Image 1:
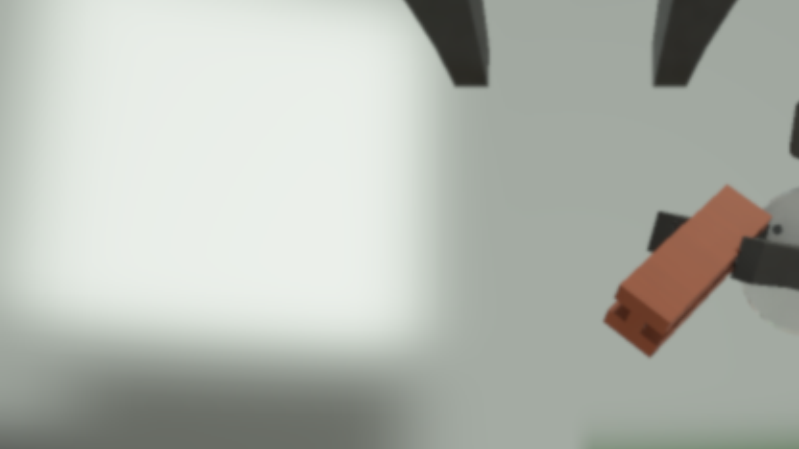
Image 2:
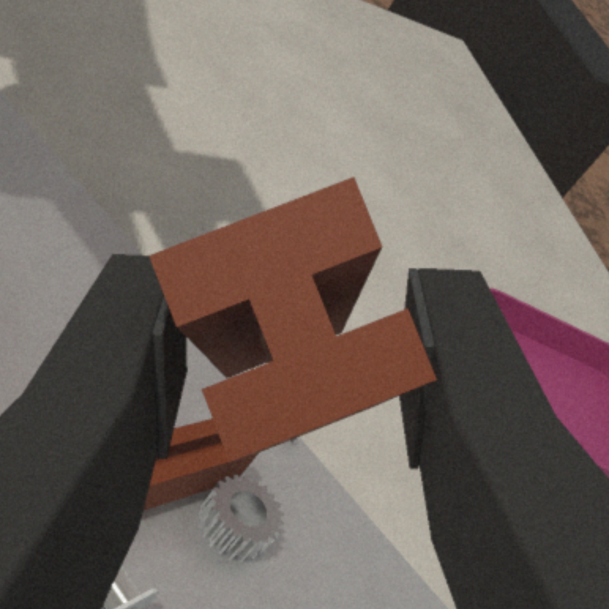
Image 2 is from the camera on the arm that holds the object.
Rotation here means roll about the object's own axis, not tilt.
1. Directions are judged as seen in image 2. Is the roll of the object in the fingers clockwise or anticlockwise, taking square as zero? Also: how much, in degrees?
Anticlockwise, 24°

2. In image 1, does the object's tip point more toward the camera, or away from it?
Toward
